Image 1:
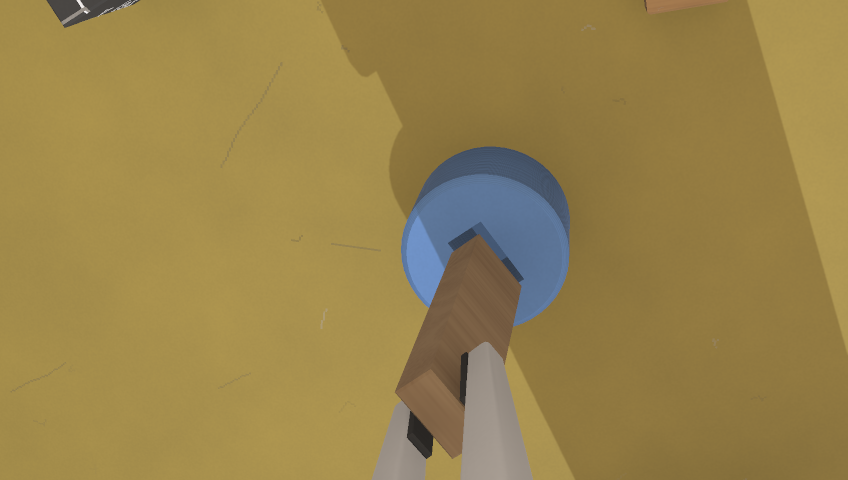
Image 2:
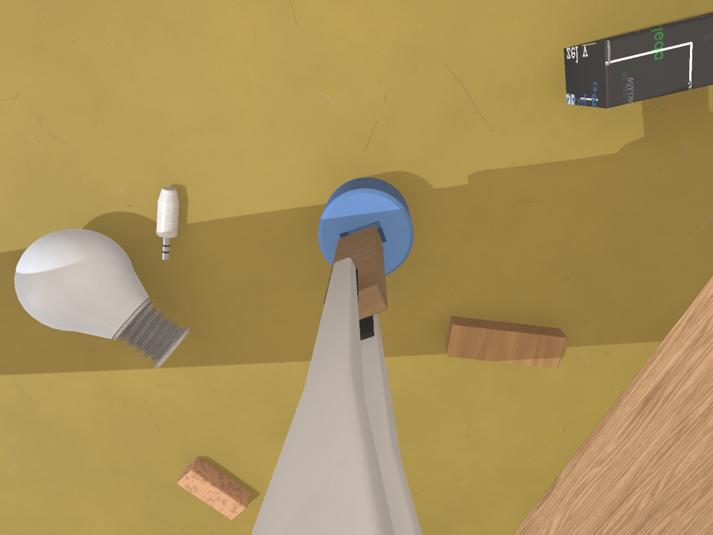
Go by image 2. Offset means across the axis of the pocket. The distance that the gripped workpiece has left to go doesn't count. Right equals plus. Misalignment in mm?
-0.9 mm
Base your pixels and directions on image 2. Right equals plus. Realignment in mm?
0.9 mm
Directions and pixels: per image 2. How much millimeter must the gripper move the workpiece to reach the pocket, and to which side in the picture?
0.9 mm to the right
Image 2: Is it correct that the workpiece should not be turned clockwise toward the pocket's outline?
No
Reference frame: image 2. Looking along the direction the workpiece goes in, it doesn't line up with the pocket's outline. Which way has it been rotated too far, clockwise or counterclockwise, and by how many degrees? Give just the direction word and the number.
counterclockwise 2
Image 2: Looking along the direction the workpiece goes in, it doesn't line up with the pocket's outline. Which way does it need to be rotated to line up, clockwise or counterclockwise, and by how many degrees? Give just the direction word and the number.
clockwise 2
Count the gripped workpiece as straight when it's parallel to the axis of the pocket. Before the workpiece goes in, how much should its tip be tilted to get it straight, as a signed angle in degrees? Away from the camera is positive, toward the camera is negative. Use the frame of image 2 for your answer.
-2°
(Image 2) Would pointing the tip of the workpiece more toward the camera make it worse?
No
